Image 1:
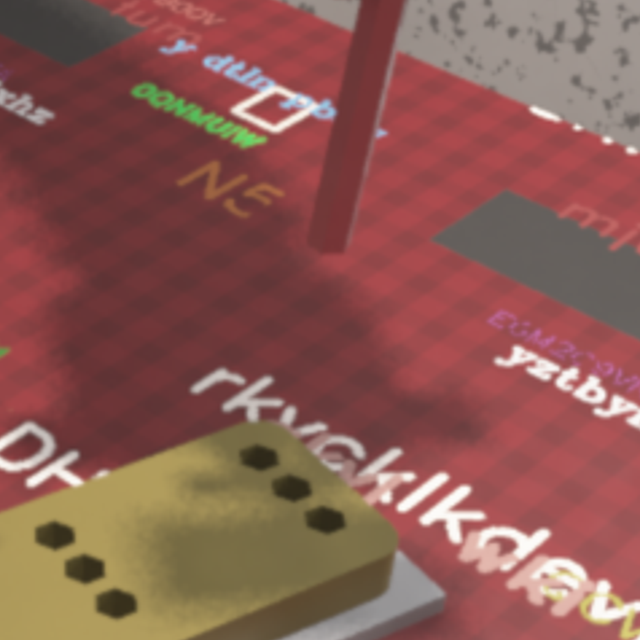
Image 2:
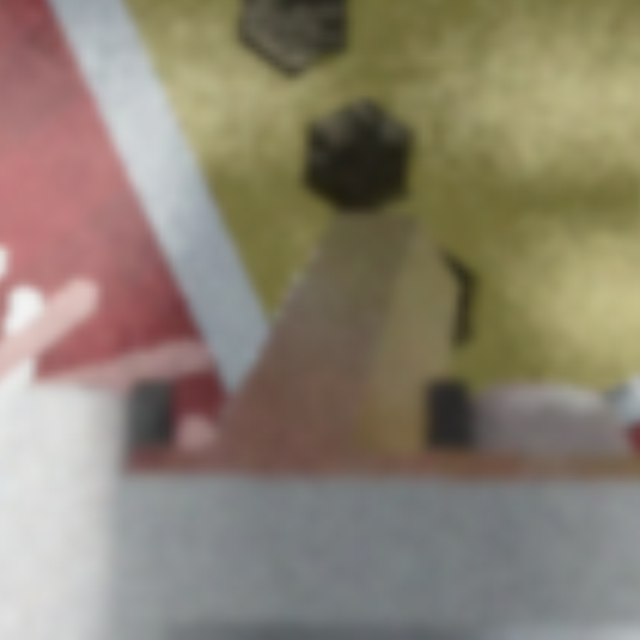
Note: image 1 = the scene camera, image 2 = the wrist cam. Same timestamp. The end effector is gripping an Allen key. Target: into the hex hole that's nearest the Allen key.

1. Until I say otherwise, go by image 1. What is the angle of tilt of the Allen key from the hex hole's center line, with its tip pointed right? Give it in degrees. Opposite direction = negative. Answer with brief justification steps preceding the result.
Tip at (327, 244)
50 mm back along its center line: (375, 38)
If it were straight, that would be at (357, 35)
The difference has a component of 18.6 px right
At about 5.07 px/mm, that's 18.6 / 5.07 = 3.7 mm
Its back end leans asin(3.7 / 50) = 4° that way, so its tip points left
Answer: -4

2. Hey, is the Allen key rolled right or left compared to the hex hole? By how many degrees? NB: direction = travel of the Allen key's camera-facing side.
left, 24°

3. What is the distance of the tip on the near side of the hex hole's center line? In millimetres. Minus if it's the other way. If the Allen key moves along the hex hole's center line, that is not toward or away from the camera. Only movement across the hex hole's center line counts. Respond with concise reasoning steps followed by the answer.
Tip at (327, 244), hex hole at (291, 488)
Gap along the axis ≈ 70.0 mm
Pushed straight in, it lands at (293, 491)
Its miss has a component of 2.9 px to the near side
Scale that way ≈ 2.68 px/mm
Offset = 2.9 / 2.68 = 1.1 mm
Answer: 1.1

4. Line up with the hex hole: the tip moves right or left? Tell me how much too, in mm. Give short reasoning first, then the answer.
Tip at (327, 244), hex hole at (291, 488)
Gap along the axis ≈ 70.0 mm
Pushed straight in, it lands at (293, 491)
Its miss has a component of 2.0 px right
Scale that way ≈ 4.26 px/mm
Offset = 2.0 / 4.26 = 0.5 mm
Answer: left, 0.5 mm
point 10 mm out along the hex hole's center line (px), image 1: (296, 455)
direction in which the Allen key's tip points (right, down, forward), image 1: [-0.07, 0.75, 0.65]
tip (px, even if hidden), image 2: (376, 284)
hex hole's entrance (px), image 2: (359, 160)
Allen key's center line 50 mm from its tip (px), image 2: (323, 438)
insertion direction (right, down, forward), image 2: [0.00, -0.14, 0.99]
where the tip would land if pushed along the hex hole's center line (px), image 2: (358, 146)

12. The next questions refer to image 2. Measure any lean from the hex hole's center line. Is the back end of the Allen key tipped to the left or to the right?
left

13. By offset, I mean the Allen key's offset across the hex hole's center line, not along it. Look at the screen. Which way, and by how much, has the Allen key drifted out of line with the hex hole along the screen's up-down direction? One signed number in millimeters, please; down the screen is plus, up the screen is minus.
-1.2 mm

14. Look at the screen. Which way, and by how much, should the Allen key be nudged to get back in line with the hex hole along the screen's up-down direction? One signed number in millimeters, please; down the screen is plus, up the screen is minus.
+1.2 mm
